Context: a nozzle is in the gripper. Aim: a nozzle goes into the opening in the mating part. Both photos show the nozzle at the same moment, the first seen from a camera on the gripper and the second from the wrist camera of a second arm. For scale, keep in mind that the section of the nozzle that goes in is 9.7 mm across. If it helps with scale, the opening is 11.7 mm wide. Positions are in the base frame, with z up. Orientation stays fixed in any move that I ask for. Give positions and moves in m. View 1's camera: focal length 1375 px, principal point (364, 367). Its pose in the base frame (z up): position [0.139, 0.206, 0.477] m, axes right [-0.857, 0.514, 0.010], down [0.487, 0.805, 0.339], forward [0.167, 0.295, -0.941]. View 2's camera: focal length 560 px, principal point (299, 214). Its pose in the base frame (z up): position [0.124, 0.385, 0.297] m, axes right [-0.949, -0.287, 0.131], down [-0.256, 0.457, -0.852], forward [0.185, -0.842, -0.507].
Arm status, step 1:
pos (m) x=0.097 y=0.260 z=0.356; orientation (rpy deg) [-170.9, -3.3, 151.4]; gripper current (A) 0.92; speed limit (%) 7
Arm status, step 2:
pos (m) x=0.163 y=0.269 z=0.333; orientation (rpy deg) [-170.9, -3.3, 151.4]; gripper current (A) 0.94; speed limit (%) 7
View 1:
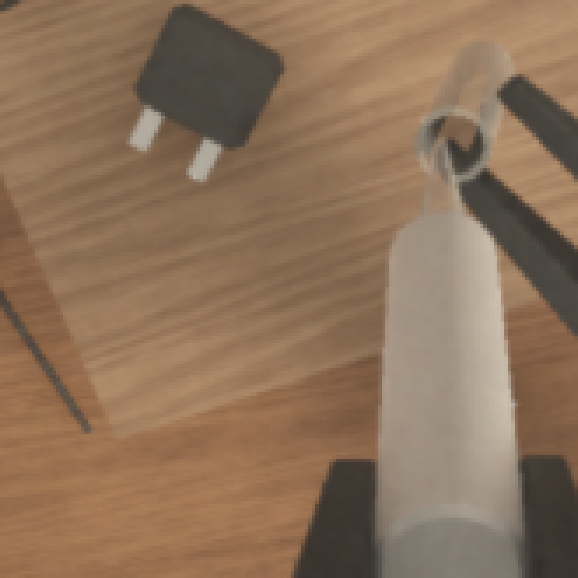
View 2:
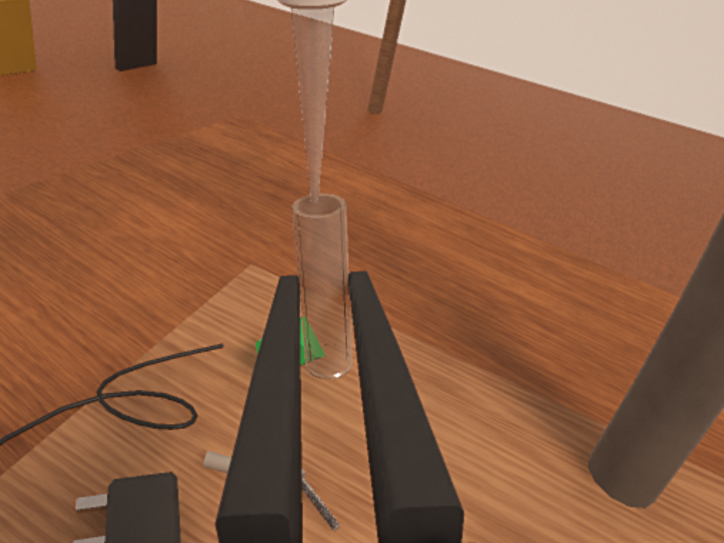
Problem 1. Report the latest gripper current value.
0.94 A

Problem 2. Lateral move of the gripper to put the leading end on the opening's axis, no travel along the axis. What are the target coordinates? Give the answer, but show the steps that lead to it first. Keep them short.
Now at x=0.163 y=0.269 z=0.333
Move by x=-0.002 y=0.002 z=0.000
x: 0.163 - 0.002 = 0.161
y: 0.269 + 0.002 = 0.271
z: 0.333 + 0.000 = 0.333
=> x=0.161 y=0.271 z=0.333
